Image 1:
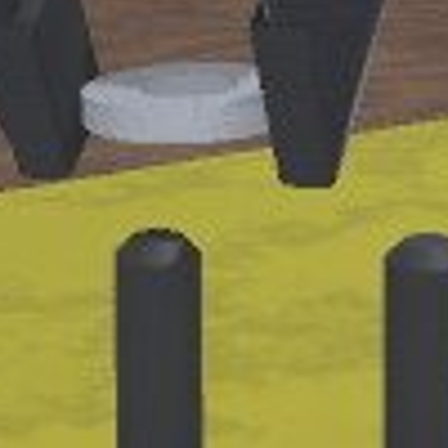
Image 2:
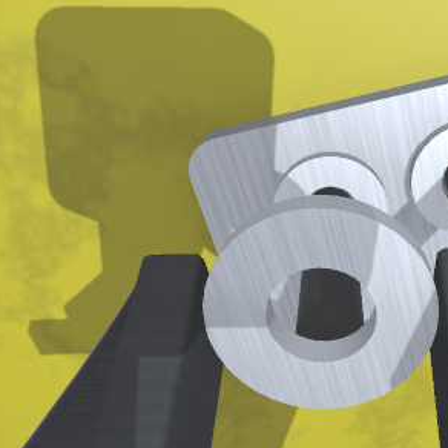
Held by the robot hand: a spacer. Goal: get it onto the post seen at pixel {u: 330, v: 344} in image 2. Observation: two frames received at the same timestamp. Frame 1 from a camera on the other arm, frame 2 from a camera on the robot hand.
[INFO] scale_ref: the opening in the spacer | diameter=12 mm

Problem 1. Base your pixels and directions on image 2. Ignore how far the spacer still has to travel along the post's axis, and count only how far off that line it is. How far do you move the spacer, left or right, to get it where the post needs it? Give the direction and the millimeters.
1.0 mm right

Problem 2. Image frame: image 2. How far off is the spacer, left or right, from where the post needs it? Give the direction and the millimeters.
1.0 mm left

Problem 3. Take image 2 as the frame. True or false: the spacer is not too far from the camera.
True

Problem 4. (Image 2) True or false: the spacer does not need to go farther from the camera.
False

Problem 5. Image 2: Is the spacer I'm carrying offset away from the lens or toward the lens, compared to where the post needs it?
It's offset toward the lens.

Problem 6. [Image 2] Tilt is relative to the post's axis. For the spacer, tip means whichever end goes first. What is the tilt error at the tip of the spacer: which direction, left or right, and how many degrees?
Right, 2°

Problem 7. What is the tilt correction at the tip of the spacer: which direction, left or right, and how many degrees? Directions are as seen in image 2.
Left, 2°
